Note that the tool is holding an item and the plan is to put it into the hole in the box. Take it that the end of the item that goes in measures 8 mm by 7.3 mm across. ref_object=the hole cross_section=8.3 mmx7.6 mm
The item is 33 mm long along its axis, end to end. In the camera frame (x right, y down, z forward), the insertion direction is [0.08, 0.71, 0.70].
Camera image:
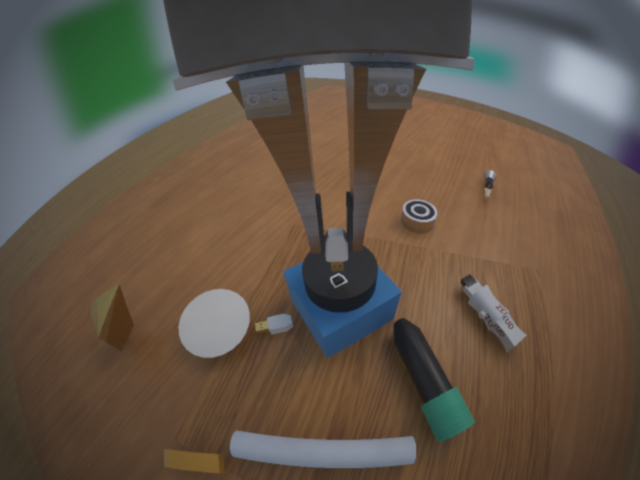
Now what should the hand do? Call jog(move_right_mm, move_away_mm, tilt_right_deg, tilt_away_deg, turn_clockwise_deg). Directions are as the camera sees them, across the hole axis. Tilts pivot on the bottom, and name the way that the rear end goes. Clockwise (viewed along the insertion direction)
jog(0.1, -2.8, 0, 0, -30)
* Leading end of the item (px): [337, 267]
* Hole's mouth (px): [338, 280]
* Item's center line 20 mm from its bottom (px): [336, 247]
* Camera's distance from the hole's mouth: 19.1 cm
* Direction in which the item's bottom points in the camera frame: [0.08, 0.71, 0.70]
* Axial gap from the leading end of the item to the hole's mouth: 11 mm
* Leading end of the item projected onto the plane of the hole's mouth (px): [337, 277]
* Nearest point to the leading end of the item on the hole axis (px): [337, 270]
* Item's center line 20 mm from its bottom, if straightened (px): [336, 247]
